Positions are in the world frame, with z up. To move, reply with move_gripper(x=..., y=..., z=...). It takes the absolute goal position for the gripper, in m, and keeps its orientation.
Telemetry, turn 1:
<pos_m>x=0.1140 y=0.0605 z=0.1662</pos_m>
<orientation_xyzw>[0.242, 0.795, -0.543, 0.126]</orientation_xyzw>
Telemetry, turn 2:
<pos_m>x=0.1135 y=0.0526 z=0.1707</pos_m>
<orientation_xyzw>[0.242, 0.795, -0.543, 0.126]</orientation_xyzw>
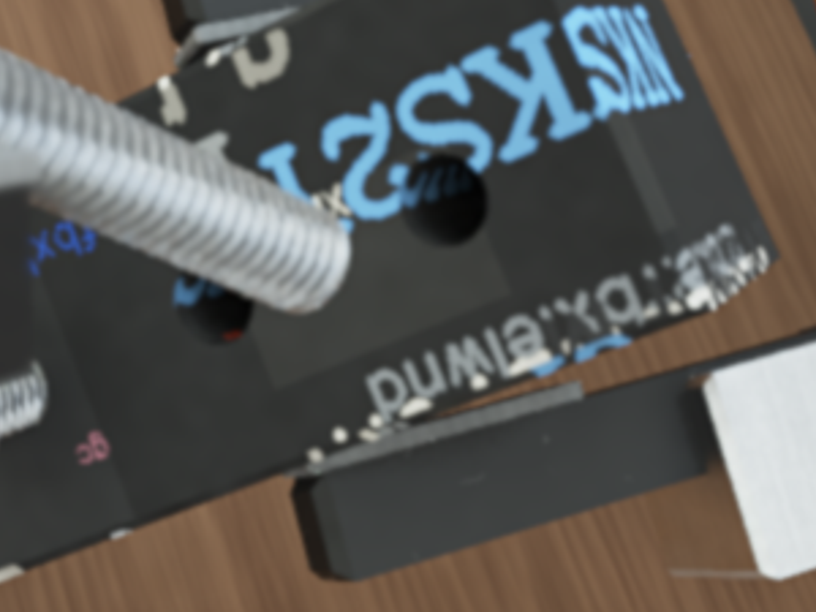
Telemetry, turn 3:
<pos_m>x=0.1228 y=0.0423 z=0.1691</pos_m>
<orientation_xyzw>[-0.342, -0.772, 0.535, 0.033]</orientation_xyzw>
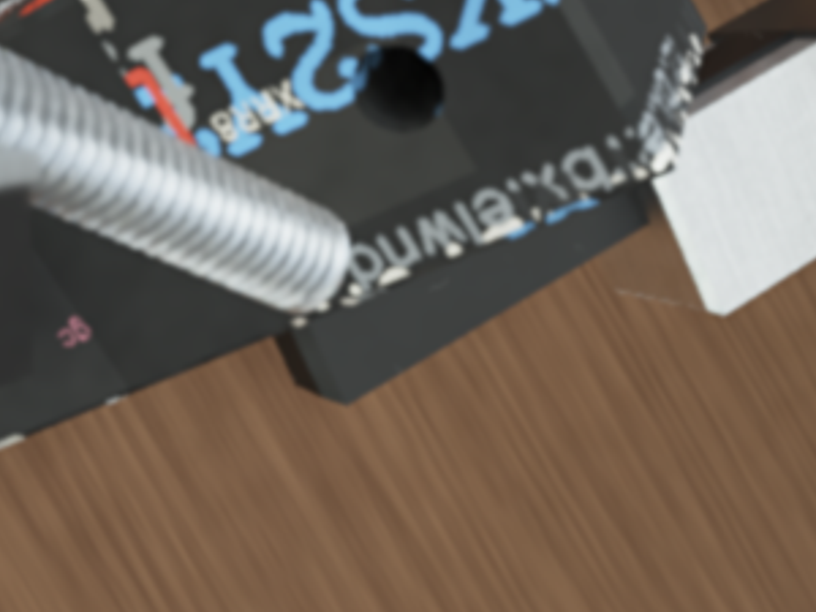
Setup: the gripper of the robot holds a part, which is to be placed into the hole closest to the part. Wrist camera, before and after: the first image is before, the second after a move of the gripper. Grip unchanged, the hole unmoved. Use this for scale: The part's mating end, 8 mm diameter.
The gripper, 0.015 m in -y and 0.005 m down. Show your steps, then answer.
Now at x=0.1228 y=0.0423 z=0.1691
Move by x=0.0000 y=-0.0150 z=-0.0050
x: 0.1228 + 0.0000 = 0.1228
y: 0.0423 - 0.0150 = 0.0273
z: 0.1691 - 0.0050 = 0.1641
Answer: move_gripper(x=0.1228, y=0.0273, z=0.1641)
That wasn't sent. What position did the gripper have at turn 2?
x=0.1135 y=0.0526 z=0.1707
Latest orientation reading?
[-0.342, -0.772, 0.535, 0.033]
